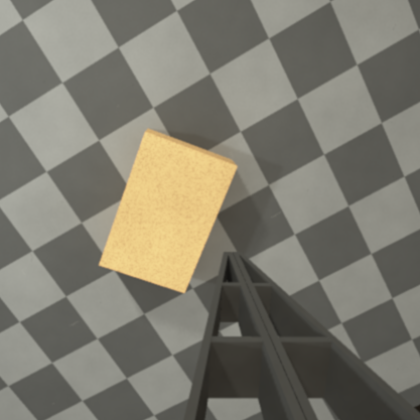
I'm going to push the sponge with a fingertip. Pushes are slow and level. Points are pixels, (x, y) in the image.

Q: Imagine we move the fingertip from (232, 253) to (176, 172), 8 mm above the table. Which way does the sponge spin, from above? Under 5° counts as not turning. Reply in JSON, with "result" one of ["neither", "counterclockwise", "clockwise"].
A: {"result": "counterclockwise"}
